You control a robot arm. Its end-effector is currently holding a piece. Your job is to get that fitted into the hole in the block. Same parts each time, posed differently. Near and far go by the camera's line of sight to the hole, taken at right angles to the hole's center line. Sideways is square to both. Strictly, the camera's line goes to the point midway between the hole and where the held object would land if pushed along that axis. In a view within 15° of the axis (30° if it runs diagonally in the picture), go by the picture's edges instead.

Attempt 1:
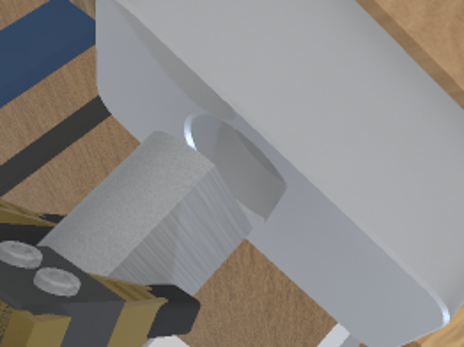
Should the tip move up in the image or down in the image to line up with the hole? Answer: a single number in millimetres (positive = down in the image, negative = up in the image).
3.4

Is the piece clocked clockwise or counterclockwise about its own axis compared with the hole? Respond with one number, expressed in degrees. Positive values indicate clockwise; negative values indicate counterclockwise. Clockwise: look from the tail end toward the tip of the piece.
-30

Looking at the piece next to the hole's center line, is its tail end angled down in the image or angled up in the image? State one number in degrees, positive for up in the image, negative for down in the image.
-5

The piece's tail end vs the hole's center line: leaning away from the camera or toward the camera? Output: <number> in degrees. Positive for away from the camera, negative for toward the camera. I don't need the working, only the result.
6

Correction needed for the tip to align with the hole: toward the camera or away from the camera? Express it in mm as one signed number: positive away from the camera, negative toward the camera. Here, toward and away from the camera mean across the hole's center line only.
15.2

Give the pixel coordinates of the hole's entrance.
(240, 174)

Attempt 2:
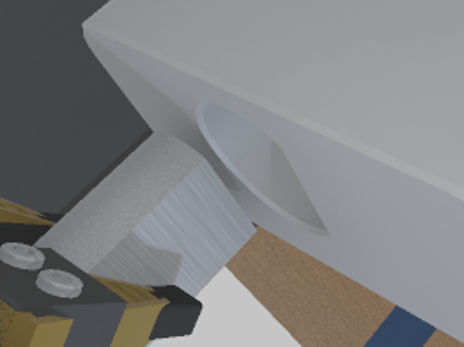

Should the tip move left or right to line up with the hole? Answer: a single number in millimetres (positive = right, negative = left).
6.8

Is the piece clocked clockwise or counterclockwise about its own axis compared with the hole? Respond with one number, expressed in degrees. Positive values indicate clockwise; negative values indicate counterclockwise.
-2

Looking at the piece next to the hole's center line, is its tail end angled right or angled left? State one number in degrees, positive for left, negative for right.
0

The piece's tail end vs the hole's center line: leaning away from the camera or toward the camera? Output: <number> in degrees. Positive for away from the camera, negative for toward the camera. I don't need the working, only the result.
0

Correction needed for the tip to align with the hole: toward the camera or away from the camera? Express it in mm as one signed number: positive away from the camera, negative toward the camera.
-18.0

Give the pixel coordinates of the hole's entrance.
(266, 173)

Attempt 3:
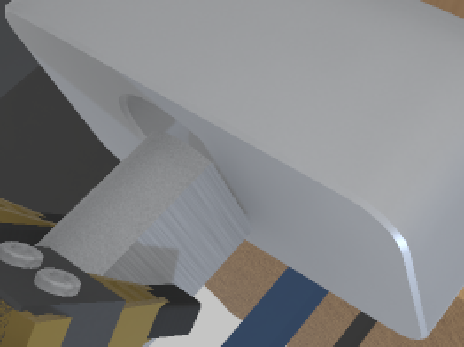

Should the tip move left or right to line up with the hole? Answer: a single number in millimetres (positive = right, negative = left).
-6.2

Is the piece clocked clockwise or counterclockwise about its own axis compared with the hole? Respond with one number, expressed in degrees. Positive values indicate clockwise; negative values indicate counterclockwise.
-3

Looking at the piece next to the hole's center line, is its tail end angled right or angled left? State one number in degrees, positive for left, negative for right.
0

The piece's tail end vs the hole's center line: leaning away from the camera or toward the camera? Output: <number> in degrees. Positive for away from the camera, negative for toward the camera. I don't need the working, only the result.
0

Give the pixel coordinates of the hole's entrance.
(186, 158)

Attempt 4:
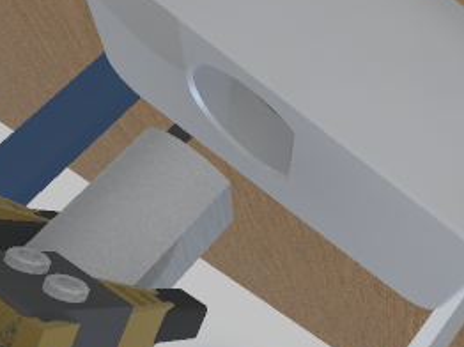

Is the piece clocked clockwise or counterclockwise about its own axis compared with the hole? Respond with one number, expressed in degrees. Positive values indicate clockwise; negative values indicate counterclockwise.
0

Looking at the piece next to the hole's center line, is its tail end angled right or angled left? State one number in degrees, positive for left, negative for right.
0

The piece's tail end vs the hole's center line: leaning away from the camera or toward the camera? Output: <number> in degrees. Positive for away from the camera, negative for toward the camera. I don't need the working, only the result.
0

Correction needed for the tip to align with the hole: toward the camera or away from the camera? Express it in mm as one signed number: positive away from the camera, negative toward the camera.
0.8

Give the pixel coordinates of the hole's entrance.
(250, 128)

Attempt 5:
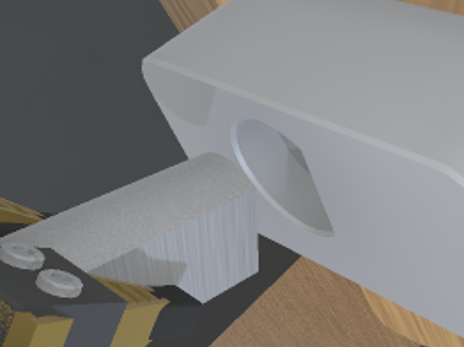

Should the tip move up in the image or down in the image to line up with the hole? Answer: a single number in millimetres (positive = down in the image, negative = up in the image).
2.2

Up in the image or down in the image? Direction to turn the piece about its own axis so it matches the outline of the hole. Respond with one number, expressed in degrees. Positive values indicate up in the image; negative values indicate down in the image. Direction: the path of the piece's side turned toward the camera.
11

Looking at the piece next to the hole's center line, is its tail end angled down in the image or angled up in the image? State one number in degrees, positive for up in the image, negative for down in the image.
13

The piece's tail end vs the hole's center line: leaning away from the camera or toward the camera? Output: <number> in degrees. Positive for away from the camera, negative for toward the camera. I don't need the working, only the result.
-10

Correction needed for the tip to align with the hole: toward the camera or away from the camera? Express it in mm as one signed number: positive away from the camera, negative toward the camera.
1.5

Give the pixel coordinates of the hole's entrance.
(285, 180)

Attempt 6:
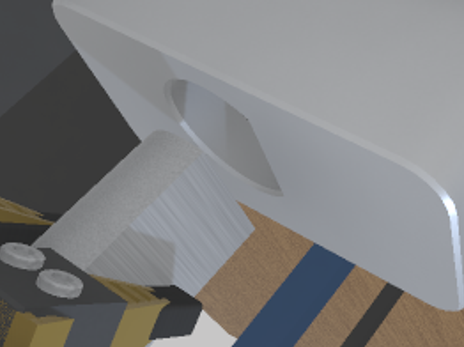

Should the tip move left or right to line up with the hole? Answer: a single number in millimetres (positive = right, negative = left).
-2.1

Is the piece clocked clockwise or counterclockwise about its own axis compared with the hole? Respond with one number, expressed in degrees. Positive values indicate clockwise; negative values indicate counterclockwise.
-12

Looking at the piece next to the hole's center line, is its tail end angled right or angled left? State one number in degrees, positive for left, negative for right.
2

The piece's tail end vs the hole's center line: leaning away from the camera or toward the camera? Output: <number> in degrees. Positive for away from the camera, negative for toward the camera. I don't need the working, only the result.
-2

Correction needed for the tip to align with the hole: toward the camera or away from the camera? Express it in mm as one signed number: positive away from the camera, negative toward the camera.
2.3

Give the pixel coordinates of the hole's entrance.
(229, 141)

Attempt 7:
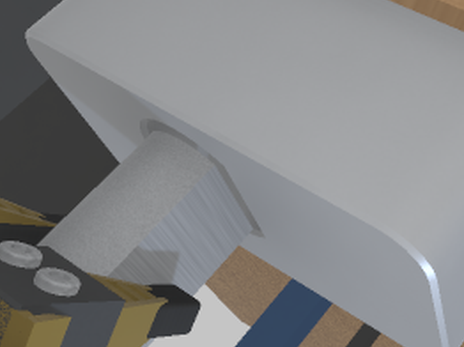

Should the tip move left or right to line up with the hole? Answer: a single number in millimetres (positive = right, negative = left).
0.0

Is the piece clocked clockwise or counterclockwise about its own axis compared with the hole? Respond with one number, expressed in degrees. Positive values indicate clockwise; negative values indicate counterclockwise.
0

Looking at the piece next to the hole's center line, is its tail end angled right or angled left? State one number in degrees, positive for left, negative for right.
0

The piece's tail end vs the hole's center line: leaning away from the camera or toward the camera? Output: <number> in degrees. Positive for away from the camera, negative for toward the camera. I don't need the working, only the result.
0

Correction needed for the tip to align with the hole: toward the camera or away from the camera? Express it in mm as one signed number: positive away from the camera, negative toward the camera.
0.0

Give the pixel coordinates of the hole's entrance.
(207, 182)

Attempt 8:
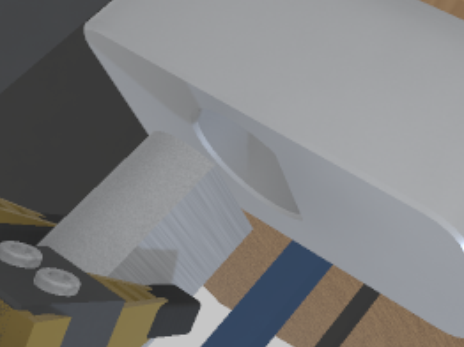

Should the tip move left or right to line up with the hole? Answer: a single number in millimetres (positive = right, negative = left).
4.8

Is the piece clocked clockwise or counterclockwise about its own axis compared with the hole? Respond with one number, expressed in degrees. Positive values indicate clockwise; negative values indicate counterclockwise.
-2

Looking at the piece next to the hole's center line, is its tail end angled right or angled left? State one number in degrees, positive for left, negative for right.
0

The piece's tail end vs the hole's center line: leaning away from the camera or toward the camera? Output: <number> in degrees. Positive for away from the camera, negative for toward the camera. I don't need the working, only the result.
0

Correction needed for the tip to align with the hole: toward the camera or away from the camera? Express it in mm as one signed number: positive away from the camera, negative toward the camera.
6.9

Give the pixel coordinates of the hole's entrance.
(252, 167)
